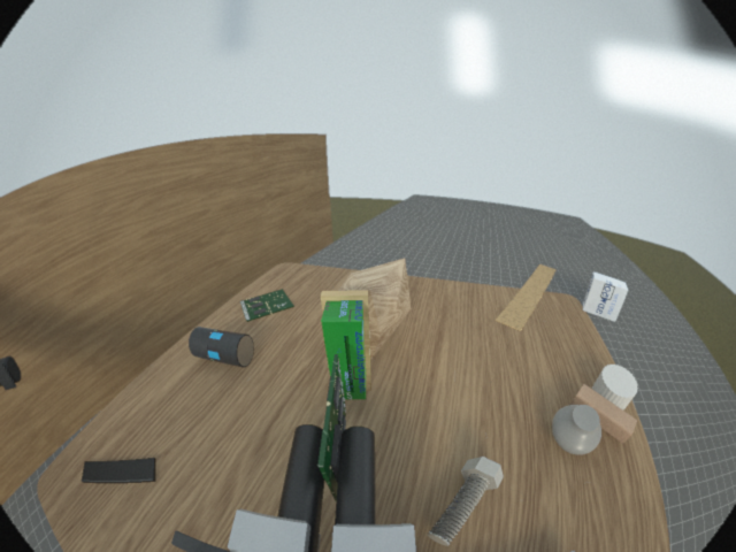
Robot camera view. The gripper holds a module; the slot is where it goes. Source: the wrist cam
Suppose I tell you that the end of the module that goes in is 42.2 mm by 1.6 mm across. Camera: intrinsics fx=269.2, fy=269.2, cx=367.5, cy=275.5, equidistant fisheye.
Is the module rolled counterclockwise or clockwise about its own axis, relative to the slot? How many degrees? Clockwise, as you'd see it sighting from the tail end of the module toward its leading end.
0.0 deg

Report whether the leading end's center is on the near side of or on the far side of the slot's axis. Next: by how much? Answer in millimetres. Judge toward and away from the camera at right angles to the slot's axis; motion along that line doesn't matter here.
1.5 mm to the near side

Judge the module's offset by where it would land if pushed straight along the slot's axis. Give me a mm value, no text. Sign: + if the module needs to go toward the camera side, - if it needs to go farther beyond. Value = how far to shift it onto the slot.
-1.5
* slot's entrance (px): (349, 367)
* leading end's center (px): (340, 386)
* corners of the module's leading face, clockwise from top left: (334, 354), (338, 354), (346, 410), (343, 410)
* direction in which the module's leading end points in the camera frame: [0.01, -0.45, 0.90]
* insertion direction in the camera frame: [0.01, -0.45, 0.90]
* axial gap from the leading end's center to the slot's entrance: 14.6 mm
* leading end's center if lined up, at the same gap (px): (347, 388)
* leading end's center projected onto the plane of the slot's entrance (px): (343, 364)
